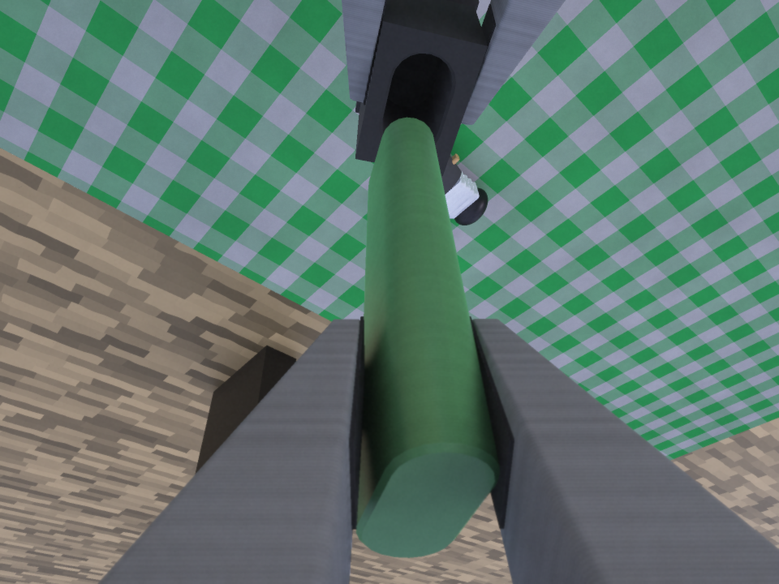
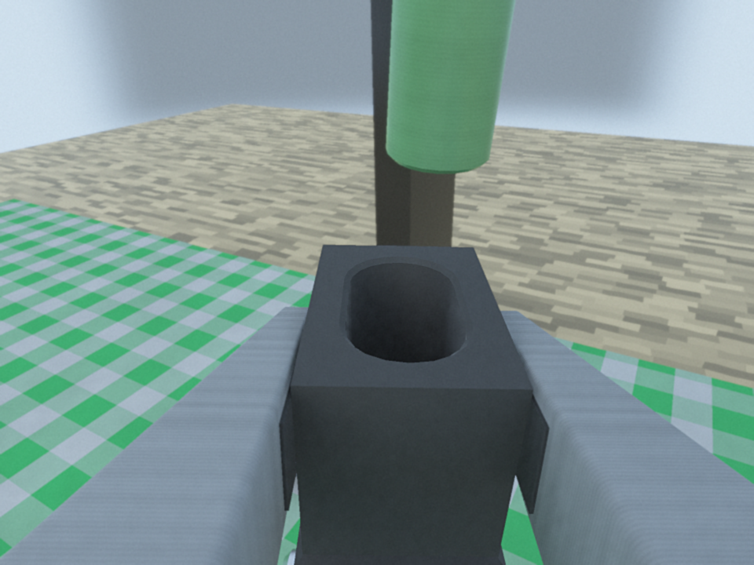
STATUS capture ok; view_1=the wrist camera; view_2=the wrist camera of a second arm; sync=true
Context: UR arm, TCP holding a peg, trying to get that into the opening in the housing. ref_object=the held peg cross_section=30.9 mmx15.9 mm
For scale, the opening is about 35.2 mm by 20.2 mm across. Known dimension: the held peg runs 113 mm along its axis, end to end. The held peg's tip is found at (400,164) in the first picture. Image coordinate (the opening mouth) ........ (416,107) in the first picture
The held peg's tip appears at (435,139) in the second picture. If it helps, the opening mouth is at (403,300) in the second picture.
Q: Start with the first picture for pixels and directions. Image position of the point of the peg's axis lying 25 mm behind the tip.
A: (402,204)
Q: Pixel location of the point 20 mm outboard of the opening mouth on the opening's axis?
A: (418,137)
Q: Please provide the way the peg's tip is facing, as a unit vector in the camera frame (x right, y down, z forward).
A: [-0.01, -0.63, 0.78]
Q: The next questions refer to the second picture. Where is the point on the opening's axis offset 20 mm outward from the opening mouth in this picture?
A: (409,192)
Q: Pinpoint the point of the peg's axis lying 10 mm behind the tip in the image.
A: (442,76)
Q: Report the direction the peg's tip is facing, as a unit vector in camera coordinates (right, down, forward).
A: [-0.03, 0.82, 0.57]
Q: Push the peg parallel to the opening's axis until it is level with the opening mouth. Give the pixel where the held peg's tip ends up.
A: (425,283)
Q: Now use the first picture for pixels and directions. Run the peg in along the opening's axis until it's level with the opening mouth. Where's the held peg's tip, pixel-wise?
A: (399,122)
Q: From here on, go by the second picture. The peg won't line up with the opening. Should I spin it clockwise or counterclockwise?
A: Spin it 3.7° counterclockwise.
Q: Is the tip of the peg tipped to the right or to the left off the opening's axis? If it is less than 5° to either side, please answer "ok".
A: ok
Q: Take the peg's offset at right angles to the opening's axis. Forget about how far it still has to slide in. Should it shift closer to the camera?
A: Yes
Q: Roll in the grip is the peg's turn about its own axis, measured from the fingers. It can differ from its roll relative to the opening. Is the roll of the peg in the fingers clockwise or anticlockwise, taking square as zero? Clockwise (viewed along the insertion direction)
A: clockwise
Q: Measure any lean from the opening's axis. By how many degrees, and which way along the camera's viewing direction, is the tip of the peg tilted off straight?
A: 6.7° away from the camera
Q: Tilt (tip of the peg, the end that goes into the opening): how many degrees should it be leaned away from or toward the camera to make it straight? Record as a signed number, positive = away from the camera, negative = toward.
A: -6.7°
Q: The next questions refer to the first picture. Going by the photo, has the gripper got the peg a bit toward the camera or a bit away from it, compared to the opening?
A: A bit away from the camera, 5.0 mm.
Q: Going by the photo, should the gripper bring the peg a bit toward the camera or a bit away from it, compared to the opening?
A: A bit toward the camera, 5.0 mm.
